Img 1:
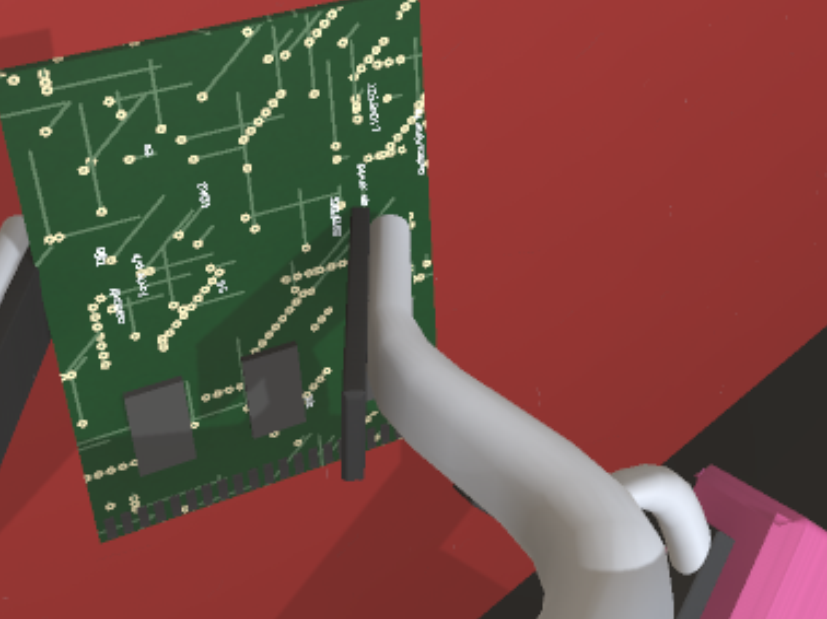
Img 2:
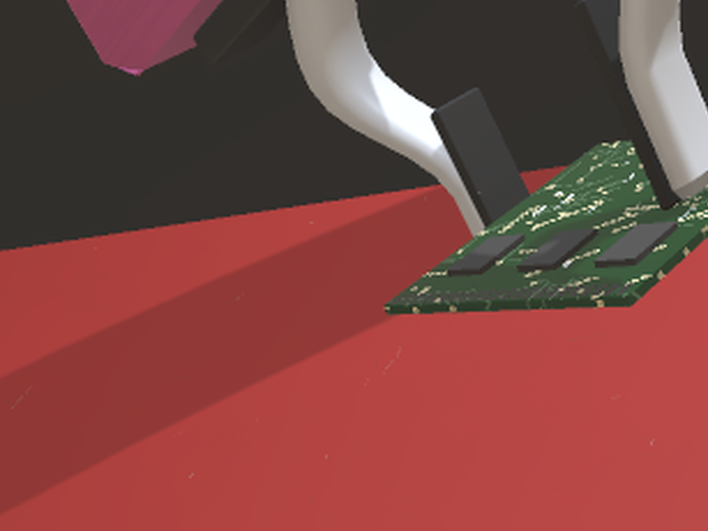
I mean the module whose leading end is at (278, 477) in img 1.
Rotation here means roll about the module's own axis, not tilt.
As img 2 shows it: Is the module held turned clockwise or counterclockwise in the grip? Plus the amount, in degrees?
19° clockwise

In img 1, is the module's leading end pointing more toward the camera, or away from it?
Away

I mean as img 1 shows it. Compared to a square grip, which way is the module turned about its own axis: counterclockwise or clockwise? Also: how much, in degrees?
19° counterclockwise

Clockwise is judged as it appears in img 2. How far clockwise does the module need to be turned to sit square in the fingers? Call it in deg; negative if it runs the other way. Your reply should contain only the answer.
-19

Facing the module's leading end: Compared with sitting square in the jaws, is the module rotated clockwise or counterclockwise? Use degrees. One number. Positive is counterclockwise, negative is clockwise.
-19
